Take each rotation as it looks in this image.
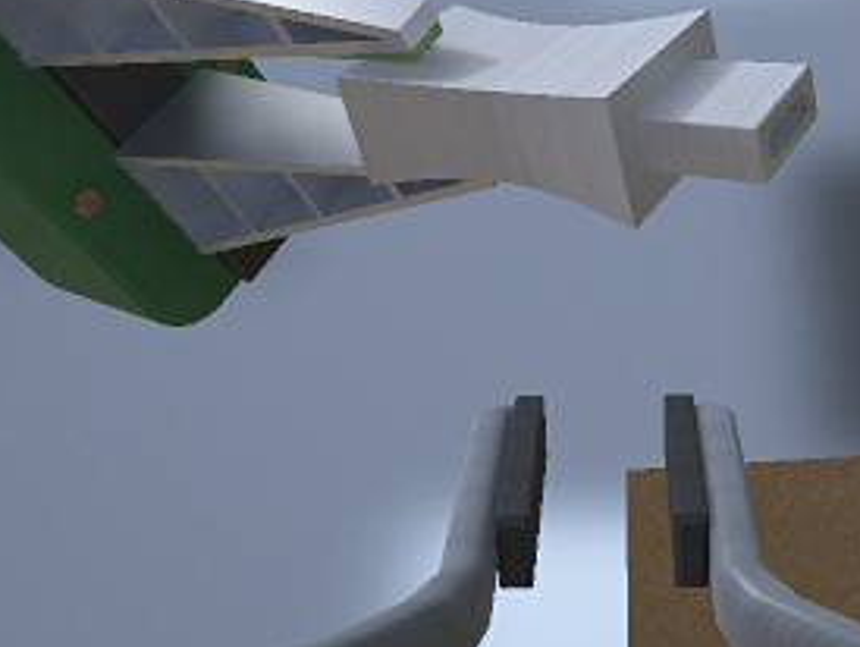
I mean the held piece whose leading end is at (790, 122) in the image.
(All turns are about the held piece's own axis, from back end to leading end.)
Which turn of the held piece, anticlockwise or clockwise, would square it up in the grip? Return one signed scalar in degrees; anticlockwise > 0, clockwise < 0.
+17
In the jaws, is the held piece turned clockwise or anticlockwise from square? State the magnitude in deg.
17 degrees clockwise
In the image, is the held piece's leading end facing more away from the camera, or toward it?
Toward
